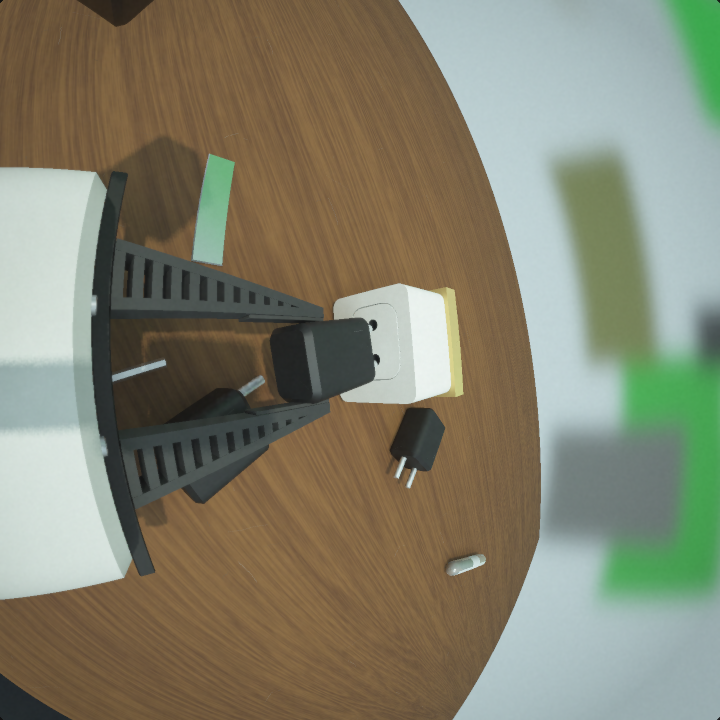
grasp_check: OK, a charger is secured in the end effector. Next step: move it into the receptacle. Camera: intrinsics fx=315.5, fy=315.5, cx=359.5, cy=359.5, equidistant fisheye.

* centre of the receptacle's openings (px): [374, 342]
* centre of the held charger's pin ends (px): [372, 346]
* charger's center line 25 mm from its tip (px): [342, 353]
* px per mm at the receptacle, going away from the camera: 1.4
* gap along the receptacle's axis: 3.1 mm
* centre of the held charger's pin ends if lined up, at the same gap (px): [370, 342]
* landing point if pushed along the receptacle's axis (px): [375, 346]

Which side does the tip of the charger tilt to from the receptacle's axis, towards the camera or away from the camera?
away

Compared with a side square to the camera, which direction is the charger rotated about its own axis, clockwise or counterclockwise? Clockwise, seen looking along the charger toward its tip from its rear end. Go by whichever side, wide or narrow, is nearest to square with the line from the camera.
clockwise

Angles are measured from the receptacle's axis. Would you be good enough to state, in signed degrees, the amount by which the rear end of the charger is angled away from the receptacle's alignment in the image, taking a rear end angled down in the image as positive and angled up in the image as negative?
+6.5°

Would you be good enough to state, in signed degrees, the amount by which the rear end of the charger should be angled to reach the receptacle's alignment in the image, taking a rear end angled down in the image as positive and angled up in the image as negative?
-6.5°
